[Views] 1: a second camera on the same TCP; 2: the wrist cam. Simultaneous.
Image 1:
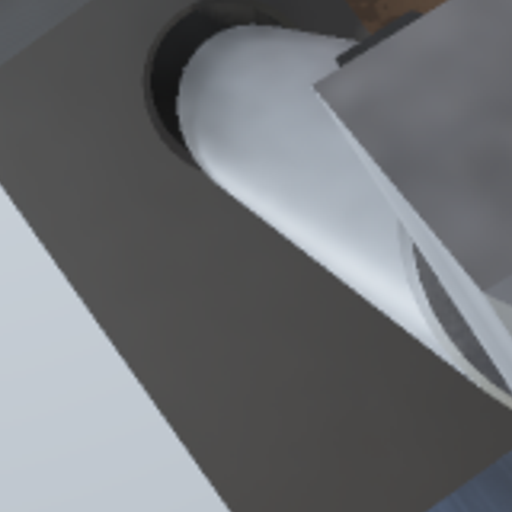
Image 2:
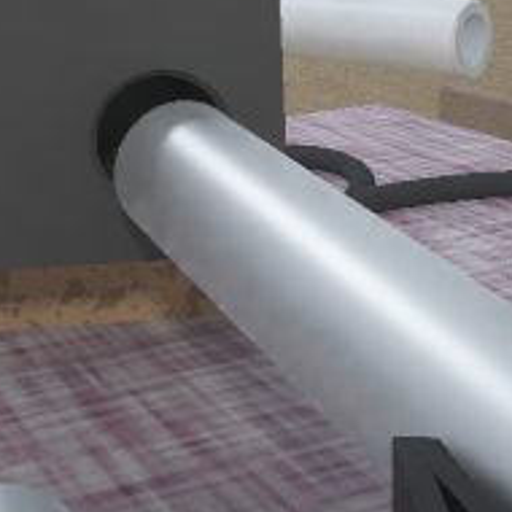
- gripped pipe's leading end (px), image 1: (262, 112)
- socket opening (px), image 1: (232, 86)
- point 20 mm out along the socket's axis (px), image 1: (275, 139)
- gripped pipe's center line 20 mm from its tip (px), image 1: (301, 129)
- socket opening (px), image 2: (163, 142)
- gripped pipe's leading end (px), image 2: (179, 168)
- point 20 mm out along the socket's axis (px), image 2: (190, 176)
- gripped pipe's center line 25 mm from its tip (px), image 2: (257, 232)
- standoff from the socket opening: 12.0 mm
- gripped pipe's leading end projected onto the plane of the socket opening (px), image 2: (163, 148)
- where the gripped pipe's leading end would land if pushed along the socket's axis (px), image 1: (238, 82)
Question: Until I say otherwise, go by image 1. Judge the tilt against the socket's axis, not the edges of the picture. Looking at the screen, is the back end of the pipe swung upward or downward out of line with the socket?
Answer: upward
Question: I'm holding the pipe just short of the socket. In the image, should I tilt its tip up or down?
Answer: Up
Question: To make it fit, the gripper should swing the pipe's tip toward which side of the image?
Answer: Left
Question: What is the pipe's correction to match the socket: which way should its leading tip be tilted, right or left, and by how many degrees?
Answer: Left, 2.7 degrees
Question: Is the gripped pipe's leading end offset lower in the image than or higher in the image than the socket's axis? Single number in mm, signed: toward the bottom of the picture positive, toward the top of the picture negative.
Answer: -0.6
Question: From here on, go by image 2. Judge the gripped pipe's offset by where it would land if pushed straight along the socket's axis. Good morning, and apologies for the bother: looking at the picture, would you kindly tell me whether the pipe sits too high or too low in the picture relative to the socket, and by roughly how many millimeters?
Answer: Too low, by 0.9 mm
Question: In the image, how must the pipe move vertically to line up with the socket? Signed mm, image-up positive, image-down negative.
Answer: +0.9 mm
